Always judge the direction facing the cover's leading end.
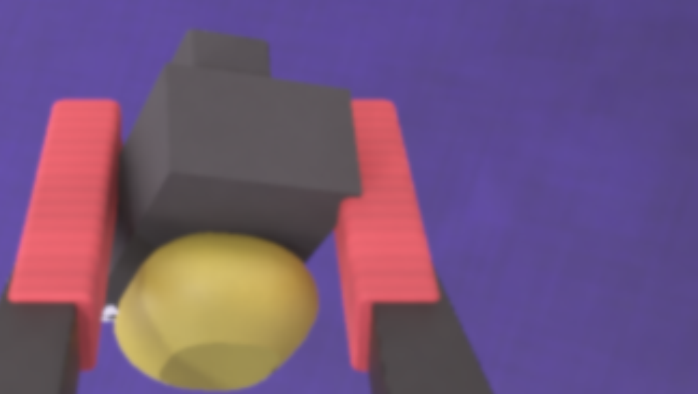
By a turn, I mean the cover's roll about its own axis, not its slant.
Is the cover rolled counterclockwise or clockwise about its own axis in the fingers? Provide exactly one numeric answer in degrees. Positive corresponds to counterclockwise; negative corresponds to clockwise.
18.4
